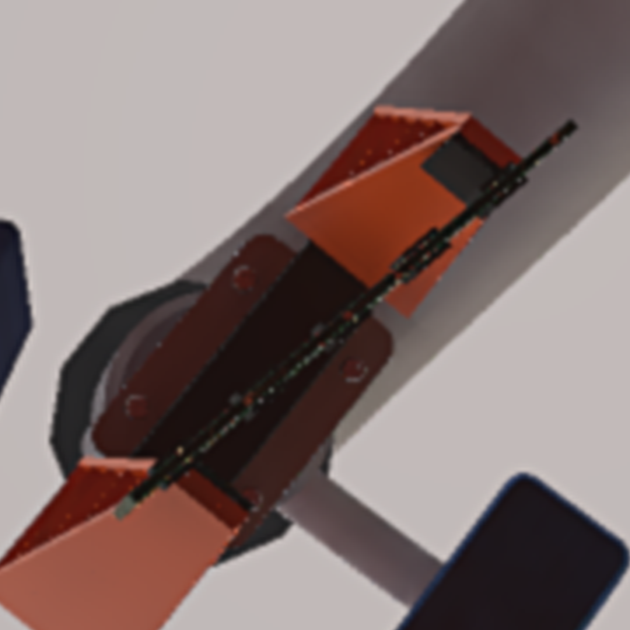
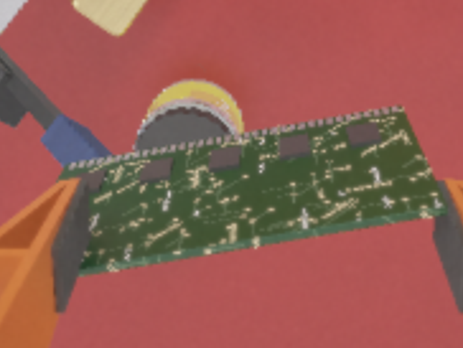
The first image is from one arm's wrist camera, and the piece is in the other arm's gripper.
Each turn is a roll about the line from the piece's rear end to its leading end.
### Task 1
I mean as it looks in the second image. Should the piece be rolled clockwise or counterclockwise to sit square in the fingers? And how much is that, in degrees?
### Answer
11° clockwise
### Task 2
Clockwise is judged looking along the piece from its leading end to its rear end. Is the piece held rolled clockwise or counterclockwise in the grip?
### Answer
Clockwise
